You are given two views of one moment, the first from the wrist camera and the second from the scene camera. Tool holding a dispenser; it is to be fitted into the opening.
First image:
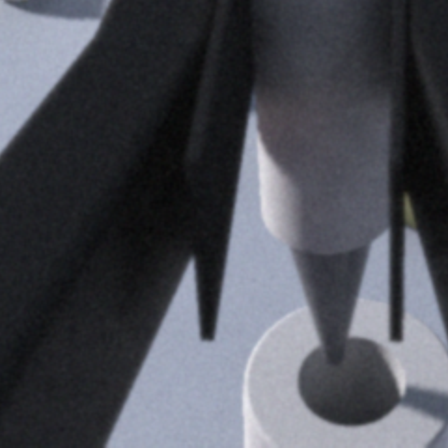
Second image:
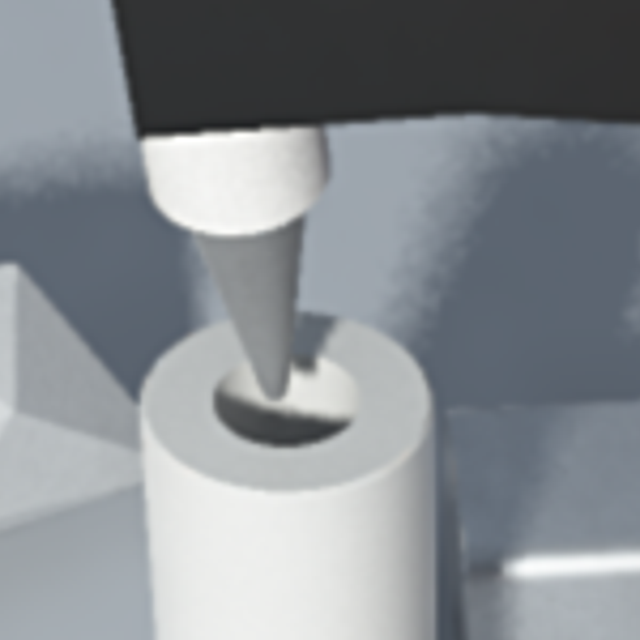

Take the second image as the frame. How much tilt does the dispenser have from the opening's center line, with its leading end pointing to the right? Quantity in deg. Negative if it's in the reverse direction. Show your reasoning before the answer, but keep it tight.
Leading end at (275, 392)
20 mm back along its center line: (243, 188)
If it were straight, that would be at (266, 179)
The difference has a component of 24.2 px to the left
At about 13.28 px/mm, that's 24.2 / 13.28 = 1.8 mm
Its upper end leans asin(1.8 / 20) = 5° that way, so its leading end points to the right
So: 5

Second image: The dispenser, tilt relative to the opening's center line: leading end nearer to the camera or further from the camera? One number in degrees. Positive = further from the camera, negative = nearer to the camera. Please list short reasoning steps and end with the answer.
Leading end at (275, 392)
20 mm back along its center line: (243, 188)
If it were straight, that would be at (266, 179)
The difference has a component of 8.1 px nearer to the camera
At about 8.06 px/mm, that's 8.1 / 8.06 = 1.0 mm
Its upper end leans asin(1.0 / 20) = 3° that way, so its leading end points further from the camera
So: 3

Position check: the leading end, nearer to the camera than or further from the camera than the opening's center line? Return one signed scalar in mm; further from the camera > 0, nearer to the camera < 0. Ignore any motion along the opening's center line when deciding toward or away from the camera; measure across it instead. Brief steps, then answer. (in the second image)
The second image: leading end at (275, 392), opening at (286, 400)
The first image: leading end at (333, 358), opening at (351, 380)
Let g be the gap along the axis, d the offset away from the second image's camera, and s the offset to the right in the second image
s ≈ -0.9 mm
In the second image it looks 0.6 mm out along the axis: 0.78 g + 0.62 d = 0.6
In the first image it looks -2.1 mm across the axis (right is positive): 1.0 d - 0.04 s = -2.1
Solving: g = 2.5 mm, d = -2.1 mm
So: -2.1

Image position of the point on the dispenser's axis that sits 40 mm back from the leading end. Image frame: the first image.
(325, 58)

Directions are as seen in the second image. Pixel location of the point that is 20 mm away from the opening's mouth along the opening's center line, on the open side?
(278, 189)

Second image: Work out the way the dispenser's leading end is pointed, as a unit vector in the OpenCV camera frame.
[0.07, 0.58, 0.82]

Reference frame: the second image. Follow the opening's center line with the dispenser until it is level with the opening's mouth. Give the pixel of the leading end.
(276, 417)

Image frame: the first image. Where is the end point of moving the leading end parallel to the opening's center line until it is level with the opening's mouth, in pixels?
(333, 372)
